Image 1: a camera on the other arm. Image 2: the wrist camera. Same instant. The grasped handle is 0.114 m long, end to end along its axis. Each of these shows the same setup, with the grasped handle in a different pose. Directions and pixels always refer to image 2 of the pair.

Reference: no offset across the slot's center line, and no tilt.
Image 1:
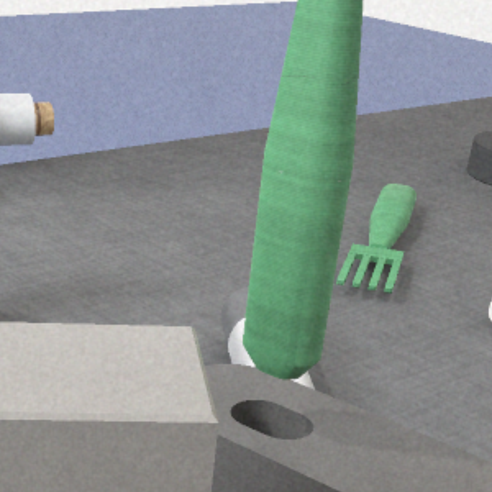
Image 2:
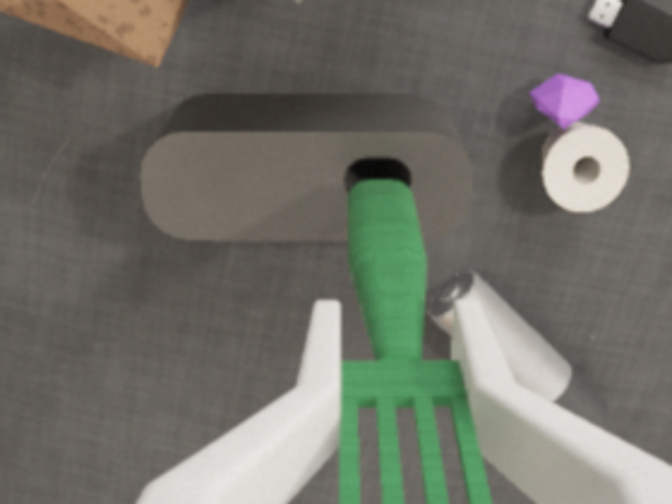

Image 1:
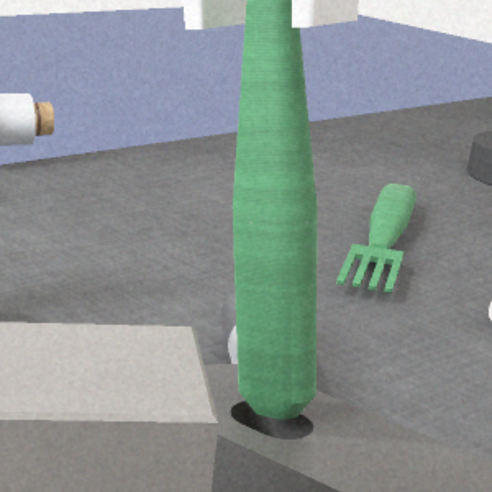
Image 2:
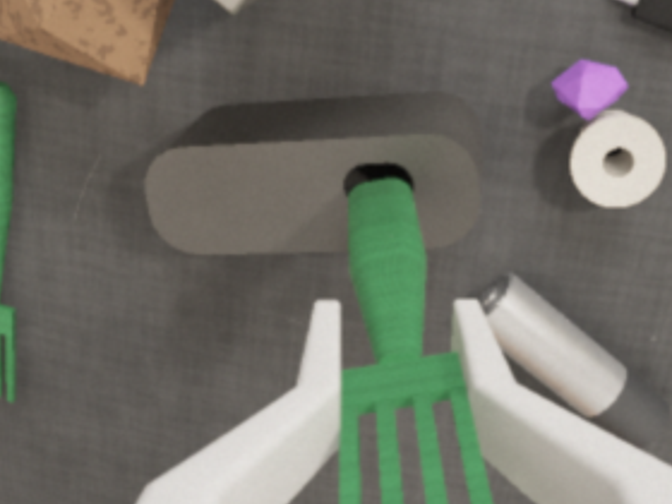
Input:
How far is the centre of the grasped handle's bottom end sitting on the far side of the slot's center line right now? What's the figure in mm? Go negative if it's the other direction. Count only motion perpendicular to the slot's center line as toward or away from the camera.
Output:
1.6

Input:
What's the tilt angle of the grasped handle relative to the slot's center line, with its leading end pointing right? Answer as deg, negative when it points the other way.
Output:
-9

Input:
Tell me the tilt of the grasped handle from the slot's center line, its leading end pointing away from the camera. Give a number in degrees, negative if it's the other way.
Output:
4

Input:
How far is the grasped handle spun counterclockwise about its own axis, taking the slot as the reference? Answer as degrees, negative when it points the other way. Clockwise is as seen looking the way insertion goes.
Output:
4
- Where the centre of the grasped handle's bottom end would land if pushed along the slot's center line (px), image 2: (379, 193)

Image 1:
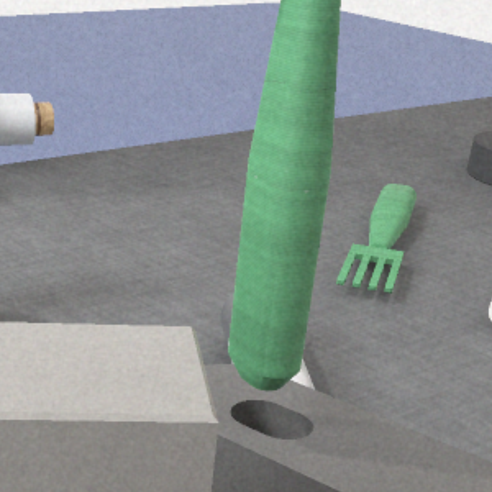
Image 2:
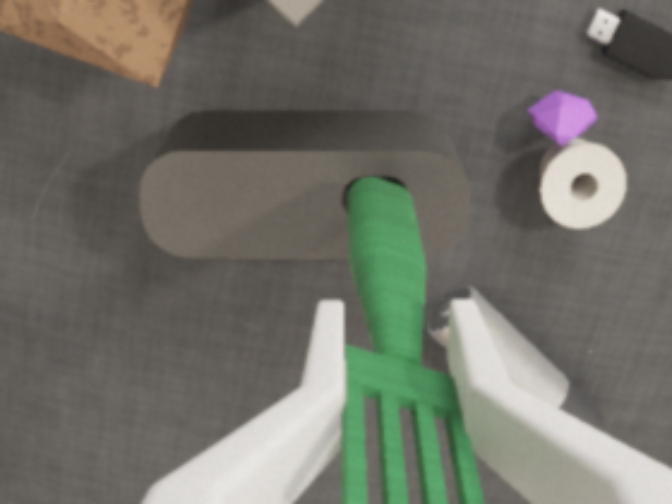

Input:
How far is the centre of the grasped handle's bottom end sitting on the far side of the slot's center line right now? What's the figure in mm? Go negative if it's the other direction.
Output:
-4.5

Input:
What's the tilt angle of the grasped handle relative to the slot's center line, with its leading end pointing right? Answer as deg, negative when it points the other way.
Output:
0

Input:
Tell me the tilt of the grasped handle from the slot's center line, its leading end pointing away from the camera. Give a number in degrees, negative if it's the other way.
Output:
0

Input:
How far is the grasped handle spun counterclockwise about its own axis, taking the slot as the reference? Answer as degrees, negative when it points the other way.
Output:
-20
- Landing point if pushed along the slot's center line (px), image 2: (377, 180)

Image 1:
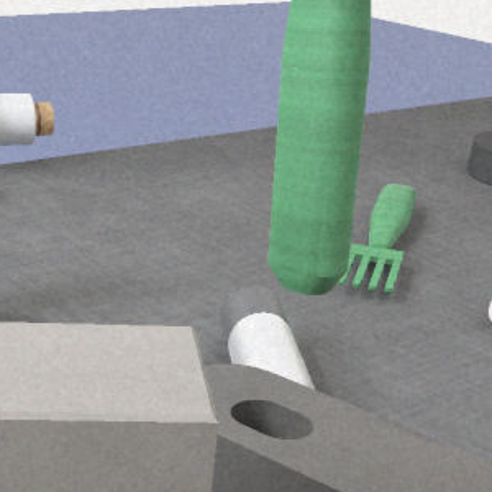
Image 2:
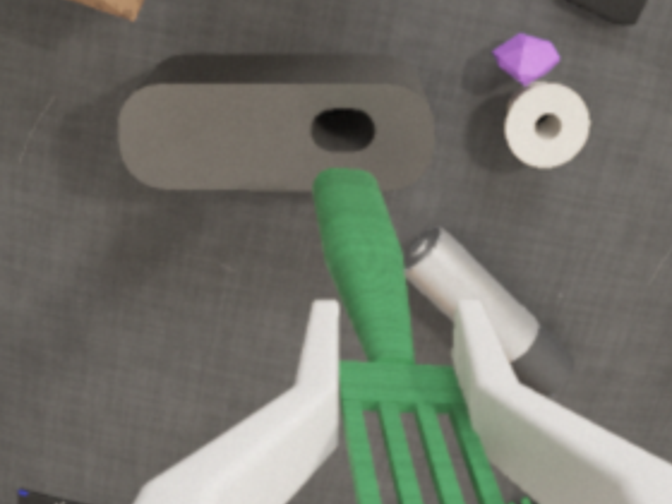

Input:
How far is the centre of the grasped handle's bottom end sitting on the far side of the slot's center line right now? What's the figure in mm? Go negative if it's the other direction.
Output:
5.1

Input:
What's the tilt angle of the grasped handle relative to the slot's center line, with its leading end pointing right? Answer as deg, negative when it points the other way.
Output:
-6

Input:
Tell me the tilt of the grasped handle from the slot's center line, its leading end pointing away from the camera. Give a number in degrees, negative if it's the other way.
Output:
-3

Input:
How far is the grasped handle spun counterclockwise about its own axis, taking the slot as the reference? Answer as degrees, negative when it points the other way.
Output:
-8
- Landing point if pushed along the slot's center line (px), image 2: (343, 149)

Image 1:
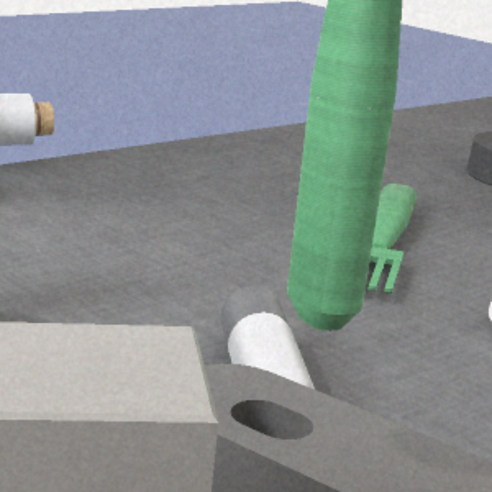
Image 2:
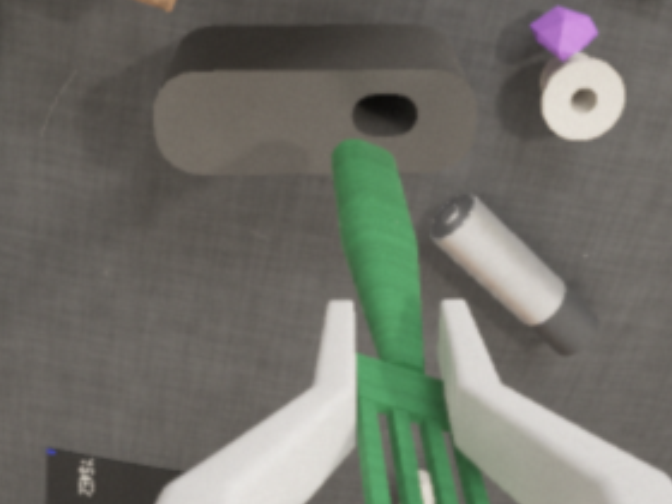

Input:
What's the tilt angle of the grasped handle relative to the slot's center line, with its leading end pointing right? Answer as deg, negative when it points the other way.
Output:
-2

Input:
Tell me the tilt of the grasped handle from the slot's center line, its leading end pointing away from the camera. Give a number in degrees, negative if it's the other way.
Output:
-1

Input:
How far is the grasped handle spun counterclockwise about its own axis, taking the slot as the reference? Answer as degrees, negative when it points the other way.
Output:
-25
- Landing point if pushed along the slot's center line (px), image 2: (357, 116)

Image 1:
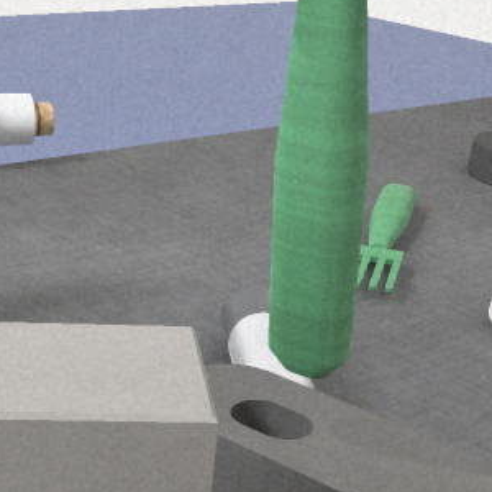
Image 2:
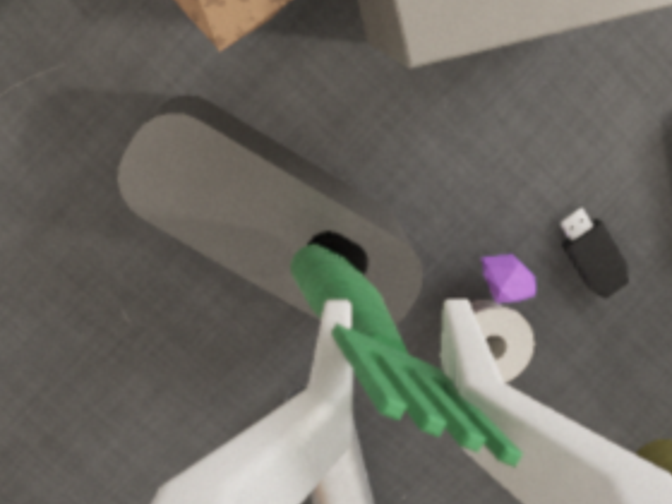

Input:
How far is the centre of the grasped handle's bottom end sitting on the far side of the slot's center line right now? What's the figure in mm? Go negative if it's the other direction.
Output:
-2.3

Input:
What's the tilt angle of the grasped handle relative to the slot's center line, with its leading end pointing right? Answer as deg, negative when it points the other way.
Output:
-6

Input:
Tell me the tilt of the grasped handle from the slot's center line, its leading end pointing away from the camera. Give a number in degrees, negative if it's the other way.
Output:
7

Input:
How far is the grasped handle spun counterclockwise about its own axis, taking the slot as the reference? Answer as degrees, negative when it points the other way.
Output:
4
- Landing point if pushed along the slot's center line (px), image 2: (316, 253)
